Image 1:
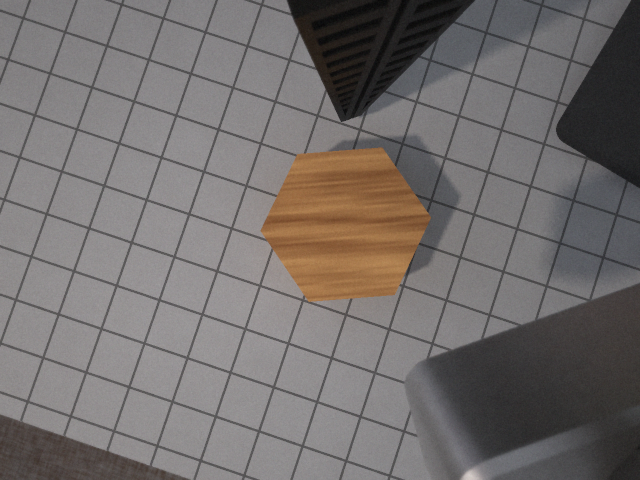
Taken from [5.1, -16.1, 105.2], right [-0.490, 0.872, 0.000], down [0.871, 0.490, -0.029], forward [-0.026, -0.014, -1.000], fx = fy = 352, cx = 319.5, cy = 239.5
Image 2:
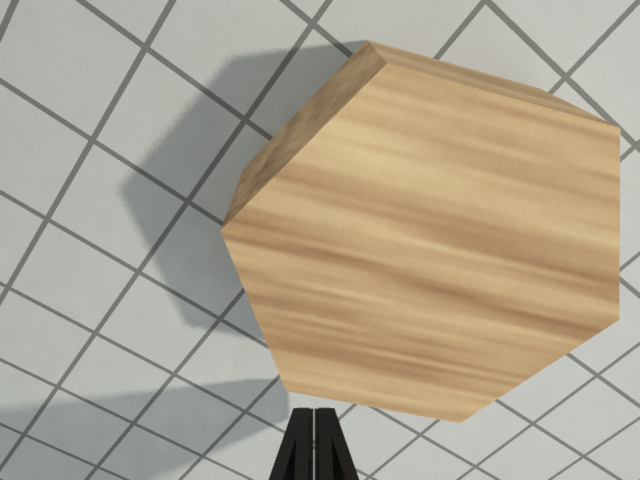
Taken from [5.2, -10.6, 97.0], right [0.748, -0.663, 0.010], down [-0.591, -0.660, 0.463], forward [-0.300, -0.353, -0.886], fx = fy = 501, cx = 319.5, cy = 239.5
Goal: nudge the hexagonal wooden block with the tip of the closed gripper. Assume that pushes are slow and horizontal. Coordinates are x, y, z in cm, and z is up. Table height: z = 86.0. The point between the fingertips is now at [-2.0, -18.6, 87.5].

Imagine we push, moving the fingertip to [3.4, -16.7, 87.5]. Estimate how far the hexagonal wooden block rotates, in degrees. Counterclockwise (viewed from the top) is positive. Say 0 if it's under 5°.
17
